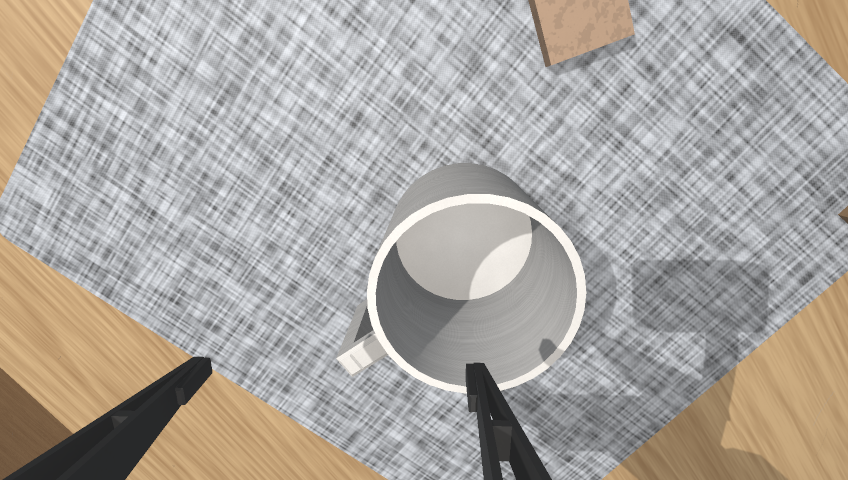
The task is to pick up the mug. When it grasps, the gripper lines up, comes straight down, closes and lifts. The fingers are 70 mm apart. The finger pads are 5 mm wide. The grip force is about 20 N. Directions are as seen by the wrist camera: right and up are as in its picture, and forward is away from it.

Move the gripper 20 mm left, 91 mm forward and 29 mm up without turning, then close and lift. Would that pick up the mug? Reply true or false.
true

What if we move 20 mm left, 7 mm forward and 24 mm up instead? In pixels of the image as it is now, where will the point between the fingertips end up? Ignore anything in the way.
(275, 278)

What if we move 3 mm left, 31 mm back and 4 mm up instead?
(294, 392)

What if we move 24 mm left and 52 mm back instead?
(115, 467)

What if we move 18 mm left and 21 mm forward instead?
(296, 348)

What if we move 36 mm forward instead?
(357, 337)

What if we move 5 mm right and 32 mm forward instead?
(371, 340)

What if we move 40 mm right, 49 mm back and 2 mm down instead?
(524, 467)

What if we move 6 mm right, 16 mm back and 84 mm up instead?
(348, 35)
